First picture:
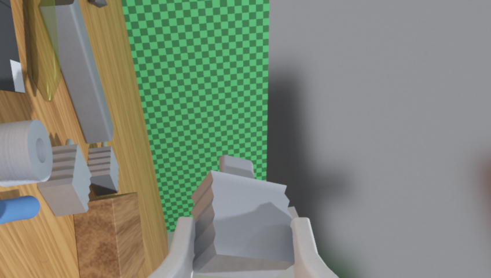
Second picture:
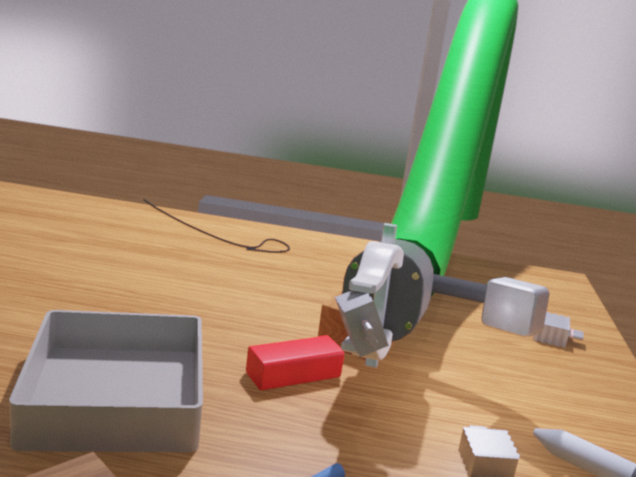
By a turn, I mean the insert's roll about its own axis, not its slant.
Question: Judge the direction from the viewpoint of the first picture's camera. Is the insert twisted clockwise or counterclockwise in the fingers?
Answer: clockwise
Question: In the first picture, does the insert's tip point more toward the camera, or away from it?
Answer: away
